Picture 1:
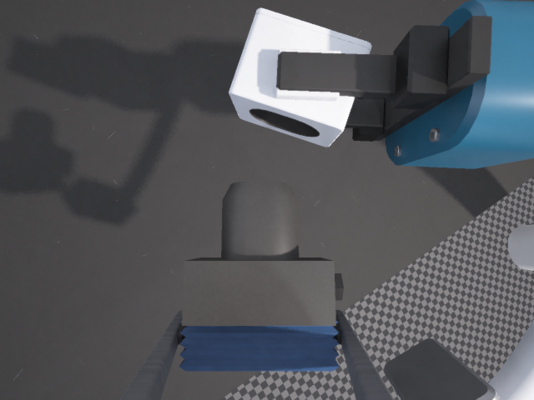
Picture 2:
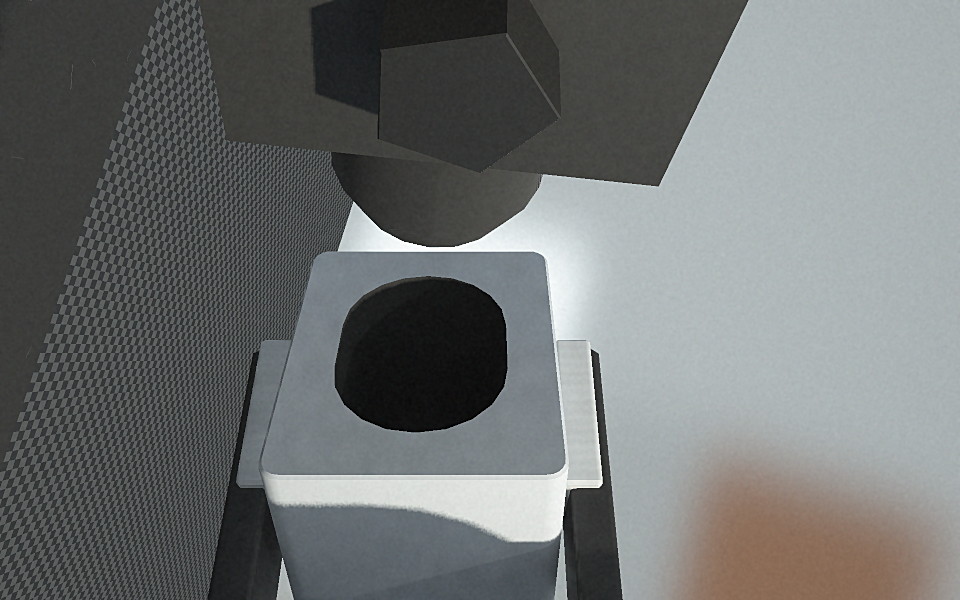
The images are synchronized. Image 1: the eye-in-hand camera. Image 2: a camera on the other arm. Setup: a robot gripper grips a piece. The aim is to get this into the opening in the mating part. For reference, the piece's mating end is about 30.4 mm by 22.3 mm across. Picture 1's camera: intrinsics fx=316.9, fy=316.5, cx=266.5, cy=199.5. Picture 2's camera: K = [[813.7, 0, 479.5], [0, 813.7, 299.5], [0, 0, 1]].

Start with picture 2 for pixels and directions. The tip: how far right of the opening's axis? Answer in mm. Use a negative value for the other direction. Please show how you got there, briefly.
Tip at (436, 161), opening at (422, 345)
Gap along the axis ≈ 27.5 mm
Pushed straight in, it lands at (443, 341)
Its miss has a component of 20.5 px right
Scale that way ≈ 7.44 px/mm
Offset = 20.5 / 7.44 = 2.8 mm
Final answer: 2.8

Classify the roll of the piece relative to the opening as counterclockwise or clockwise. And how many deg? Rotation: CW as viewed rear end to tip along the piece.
Clockwise, 1 degree

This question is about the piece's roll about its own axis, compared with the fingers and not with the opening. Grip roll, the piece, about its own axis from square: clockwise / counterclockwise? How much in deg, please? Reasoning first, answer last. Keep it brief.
Across its tip, its midline runs from (358, 153) to (512, 169)
Square in the fingers, that would run from (358, 153) to (512, 169)
So it's rolled about 0°
Final answer: 0 degrees

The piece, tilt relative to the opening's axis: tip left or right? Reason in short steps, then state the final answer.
Tip at (436, 161)
10 mm back along its center line: (443, 96)
If it were straight, that would be at (432, 78)
The difference has a component of 9.4 px right
At about 9.56 px/mm, that's 9.4 / 9.56 = 1.0 mm
Its rear end leans asin(1.0 / 10) = 6° that way, so its tip points left
Final answer: Left

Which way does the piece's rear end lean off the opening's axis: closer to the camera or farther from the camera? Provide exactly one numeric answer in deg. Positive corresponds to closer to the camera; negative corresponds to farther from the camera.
19

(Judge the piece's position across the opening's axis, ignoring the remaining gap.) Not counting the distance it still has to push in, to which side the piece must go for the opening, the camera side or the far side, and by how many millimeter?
To the camera side, 0.8 mm.

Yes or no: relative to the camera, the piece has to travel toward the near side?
Yes

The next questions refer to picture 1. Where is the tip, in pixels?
(260, 185)

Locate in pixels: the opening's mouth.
(284, 123)

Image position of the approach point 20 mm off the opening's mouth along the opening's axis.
(268, 169)

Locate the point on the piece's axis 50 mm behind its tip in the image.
(259, 313)

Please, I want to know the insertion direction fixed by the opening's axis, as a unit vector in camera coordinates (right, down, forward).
[0.32, -0.95, 0.00]

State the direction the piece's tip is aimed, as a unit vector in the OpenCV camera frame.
[0.00, -0.99, 0.14]

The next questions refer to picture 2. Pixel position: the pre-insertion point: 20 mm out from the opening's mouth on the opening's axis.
(415, 221)

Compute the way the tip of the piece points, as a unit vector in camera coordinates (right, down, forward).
[-0.12, 0.52, 0.84]

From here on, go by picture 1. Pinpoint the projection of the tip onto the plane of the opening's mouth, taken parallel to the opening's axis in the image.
(282, 121)
